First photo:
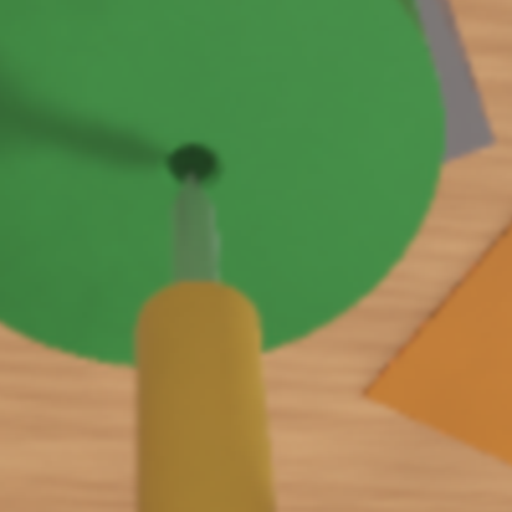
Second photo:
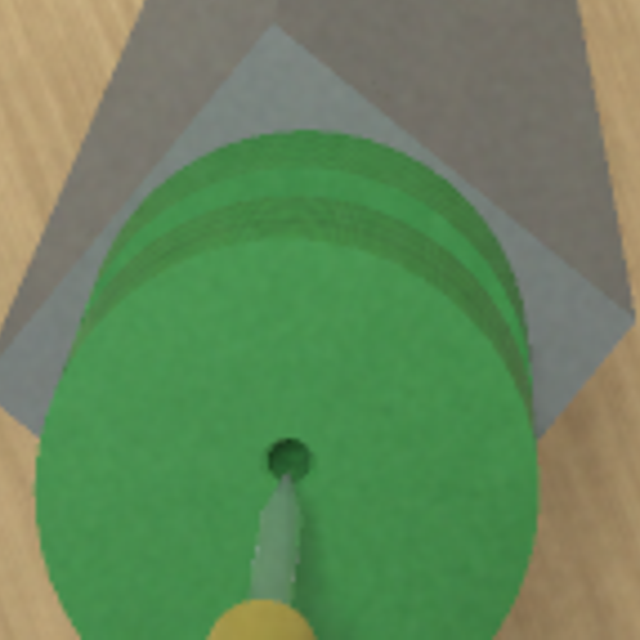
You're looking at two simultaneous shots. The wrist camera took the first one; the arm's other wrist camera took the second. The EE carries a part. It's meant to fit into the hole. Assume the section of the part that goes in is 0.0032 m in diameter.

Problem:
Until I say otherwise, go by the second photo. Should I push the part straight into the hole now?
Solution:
Yes. It's lined up and straight, so push it straight in.
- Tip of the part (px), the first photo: (190, 175)
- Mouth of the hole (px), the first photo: (191, 168)
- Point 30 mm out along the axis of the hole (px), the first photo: (202, 451)
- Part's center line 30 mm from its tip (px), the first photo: (204, 463)
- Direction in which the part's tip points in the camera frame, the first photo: [-0.01, -0.56, 0.83]
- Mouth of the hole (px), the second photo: (289, 466)
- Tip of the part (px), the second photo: (287, 476)
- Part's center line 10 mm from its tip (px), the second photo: (273, 571)
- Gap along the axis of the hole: 1 mm
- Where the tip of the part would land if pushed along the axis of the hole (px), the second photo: (288, 466)
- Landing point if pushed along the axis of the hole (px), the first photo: (190, 167)
